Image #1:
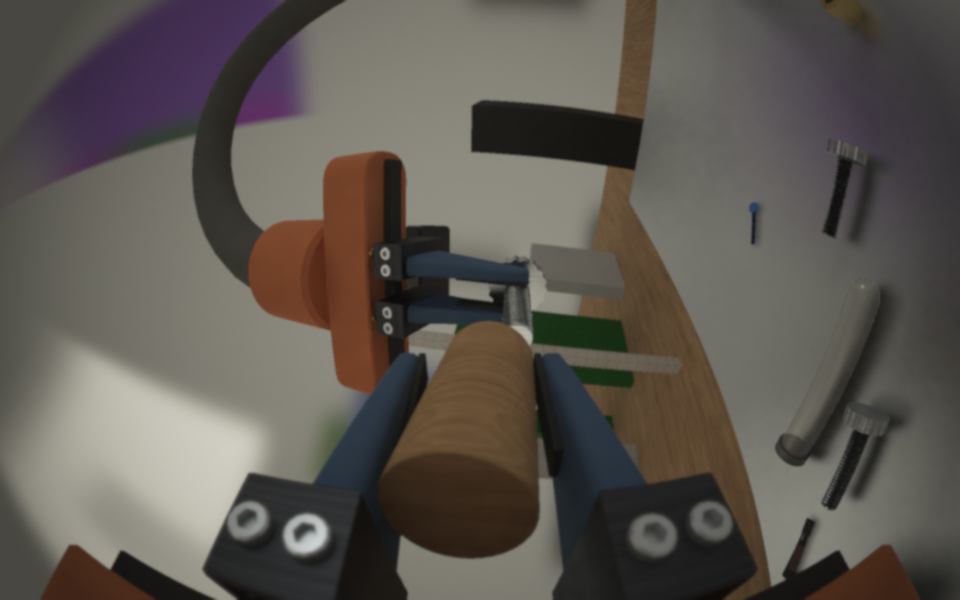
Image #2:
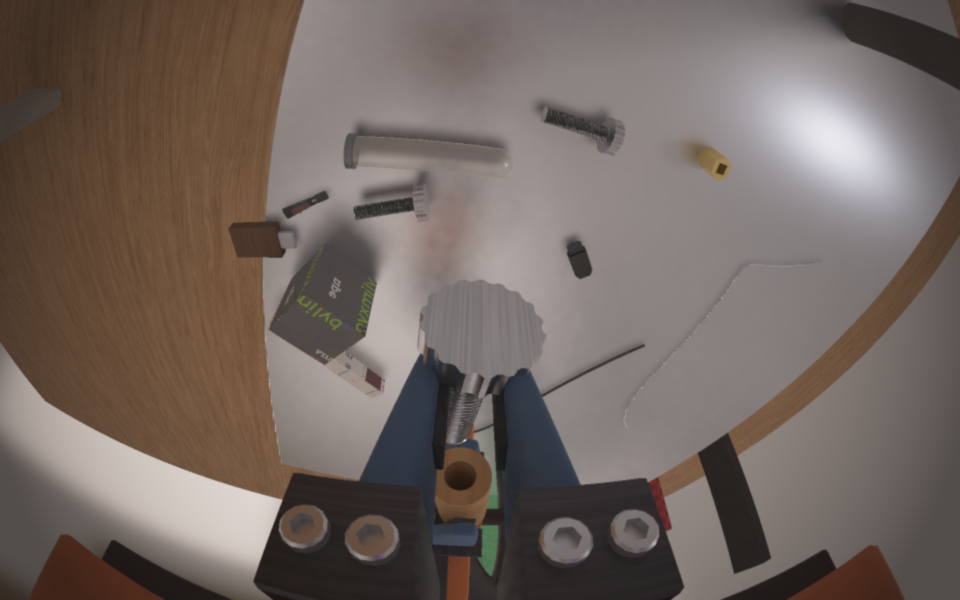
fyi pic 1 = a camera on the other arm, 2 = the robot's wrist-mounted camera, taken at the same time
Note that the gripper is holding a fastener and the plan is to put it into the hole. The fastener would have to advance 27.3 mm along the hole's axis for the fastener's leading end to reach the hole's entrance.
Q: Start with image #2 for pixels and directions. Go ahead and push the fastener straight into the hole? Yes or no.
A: No. Tilt the fastener's rear end 9° to the left, pivoting on its leading end. Shift the fastener 1.5 mm to the right and 8.1 mm toward the viewer. Then guide it straight in.
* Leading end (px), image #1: (517, 338)
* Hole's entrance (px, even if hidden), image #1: (489, 363)
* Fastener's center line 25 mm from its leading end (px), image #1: (517, 309)
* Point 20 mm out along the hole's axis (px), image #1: (494, 338)
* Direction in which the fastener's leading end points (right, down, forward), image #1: [-0.09, 0.40, -0.91]
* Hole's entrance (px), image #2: (460, 475)
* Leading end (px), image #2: (452, 430)
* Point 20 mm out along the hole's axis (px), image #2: (459, 458)
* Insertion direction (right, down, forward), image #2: [-0.03, 0.72, 0.70]
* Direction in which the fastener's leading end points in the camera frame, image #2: [-0.18, 0.69, 0.70]
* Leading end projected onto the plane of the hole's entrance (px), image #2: (455, 457)
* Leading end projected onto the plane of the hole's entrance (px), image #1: (515, 371)
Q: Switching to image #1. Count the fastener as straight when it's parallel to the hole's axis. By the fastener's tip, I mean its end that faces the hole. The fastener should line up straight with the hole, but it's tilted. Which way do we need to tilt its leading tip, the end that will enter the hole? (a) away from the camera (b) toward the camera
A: b
